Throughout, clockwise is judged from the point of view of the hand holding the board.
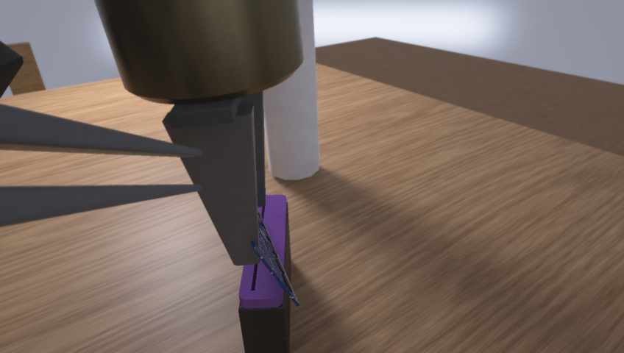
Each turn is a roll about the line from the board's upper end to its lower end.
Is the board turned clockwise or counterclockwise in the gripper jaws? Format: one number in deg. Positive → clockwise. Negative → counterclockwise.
-16
